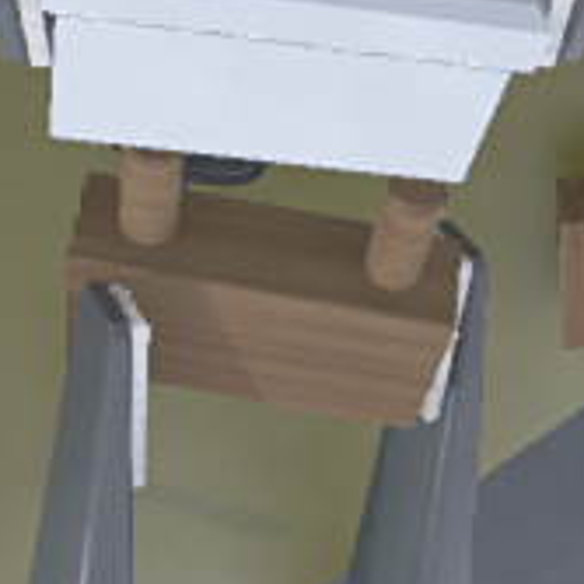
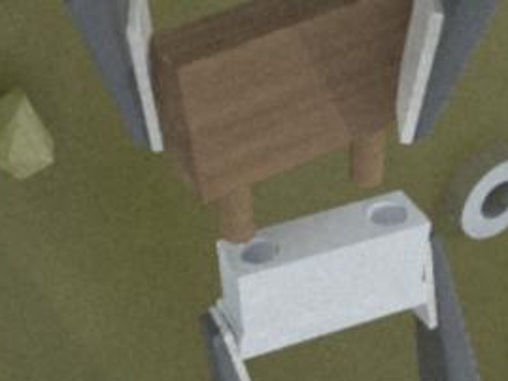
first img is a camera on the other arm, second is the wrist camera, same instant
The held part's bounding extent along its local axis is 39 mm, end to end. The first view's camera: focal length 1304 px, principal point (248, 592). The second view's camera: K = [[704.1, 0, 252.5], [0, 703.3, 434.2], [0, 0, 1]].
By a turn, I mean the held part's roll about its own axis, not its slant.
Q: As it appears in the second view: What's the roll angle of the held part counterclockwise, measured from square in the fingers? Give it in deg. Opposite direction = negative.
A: 28.2
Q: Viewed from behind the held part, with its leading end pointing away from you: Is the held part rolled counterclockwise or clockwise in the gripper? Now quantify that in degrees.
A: Counterclockwise, 28.2 degrees
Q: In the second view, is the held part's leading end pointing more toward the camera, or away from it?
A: Away
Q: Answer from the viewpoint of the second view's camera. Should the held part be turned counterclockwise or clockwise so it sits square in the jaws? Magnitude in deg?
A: Clockwise, 28.2 degrees
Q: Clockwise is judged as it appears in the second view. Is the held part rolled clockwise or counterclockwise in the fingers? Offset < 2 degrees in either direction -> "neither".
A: Counterclockwise
